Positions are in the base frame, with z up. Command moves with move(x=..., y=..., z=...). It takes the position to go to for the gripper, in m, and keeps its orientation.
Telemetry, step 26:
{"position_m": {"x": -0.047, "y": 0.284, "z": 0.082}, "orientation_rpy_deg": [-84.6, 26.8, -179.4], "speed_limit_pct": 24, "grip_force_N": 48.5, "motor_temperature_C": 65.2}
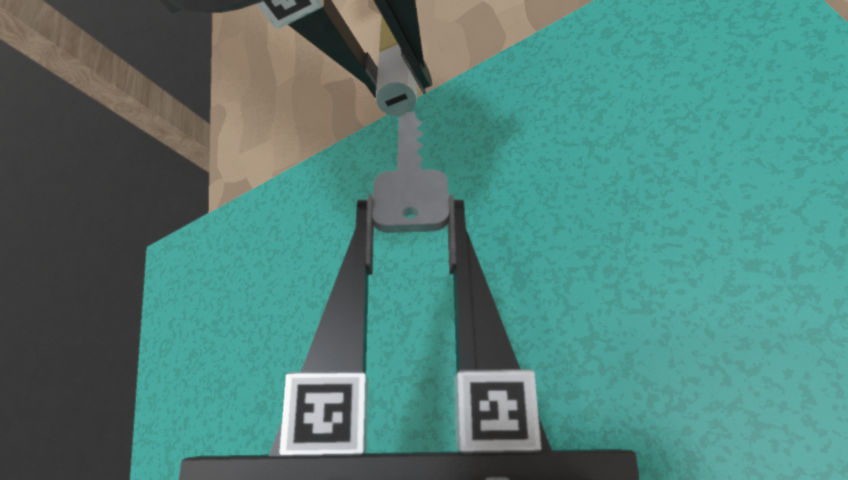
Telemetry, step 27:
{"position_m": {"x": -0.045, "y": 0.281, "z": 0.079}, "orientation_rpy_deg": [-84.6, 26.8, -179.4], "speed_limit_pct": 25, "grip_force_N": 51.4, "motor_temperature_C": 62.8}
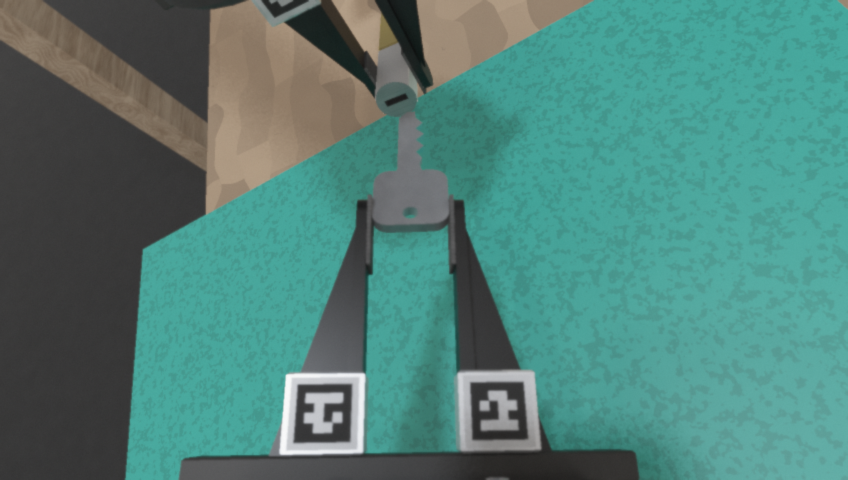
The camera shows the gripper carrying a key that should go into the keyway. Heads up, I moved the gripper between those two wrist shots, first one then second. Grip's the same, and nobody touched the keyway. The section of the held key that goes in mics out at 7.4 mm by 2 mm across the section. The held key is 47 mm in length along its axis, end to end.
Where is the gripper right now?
{"x": -0.045, "y": 0.281, "z": 0.079}
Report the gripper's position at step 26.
{"x": -0.047, "y": 0.284, "z": 0.082}
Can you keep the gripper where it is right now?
move(x=-0.045, y=0.281, z=0.079)
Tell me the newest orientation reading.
[-84.6, 26.8, -179.4]
